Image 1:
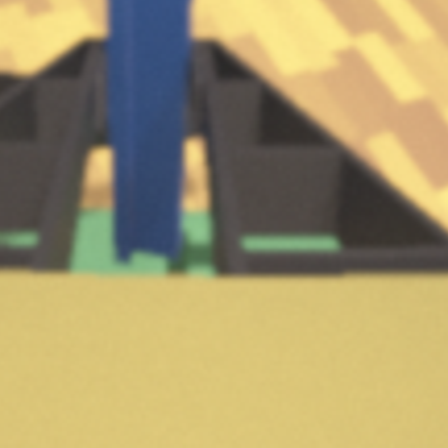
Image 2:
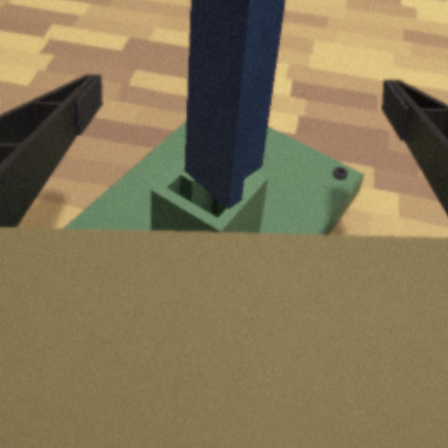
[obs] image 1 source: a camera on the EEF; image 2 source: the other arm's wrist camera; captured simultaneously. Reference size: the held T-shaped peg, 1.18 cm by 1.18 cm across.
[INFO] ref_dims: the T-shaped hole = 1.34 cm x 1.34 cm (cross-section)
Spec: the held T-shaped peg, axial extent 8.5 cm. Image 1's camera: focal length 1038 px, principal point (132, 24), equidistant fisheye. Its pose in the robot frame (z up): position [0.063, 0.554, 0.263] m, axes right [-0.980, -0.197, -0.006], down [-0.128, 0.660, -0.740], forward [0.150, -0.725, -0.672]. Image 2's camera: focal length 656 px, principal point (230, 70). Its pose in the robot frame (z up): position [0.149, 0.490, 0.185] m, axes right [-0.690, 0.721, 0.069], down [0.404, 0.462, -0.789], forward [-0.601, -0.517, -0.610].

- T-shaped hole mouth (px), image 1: (196, 254)
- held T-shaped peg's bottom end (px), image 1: (150, 244)
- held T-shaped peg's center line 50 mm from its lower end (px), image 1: (152, 62)
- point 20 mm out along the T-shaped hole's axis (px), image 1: (200, 197)
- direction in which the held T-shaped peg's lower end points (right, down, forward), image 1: [0.01, 0.74, 0.67]
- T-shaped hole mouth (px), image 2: (210, 183)
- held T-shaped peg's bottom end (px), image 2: (229, 174)
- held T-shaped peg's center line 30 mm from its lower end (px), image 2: (242, 39)
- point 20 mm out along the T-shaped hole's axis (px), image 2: (215, 114)
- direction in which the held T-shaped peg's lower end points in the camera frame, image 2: [-0.07, 0.79, 0.61]
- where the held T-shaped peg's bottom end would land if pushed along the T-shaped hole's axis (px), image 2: (223, 237)
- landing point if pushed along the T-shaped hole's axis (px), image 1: (149, 294)
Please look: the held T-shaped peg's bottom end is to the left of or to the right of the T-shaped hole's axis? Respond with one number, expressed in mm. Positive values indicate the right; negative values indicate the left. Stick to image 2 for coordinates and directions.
+3.7
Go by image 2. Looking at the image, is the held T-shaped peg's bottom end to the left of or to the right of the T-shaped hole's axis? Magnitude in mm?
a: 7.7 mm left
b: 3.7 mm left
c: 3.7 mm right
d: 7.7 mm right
c
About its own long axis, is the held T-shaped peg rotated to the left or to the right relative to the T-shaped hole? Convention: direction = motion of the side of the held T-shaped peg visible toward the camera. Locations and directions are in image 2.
left
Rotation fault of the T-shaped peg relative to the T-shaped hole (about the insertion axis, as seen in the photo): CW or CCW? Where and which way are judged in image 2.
CW
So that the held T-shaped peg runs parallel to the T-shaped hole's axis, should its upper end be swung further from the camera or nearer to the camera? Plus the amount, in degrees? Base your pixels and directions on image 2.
0 deg
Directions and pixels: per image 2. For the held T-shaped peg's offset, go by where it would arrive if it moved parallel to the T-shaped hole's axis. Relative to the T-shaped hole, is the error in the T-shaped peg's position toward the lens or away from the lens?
Toward the lens
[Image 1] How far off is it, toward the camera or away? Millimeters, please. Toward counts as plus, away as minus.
+10.7 mm
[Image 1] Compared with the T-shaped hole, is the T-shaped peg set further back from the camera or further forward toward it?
Further forward
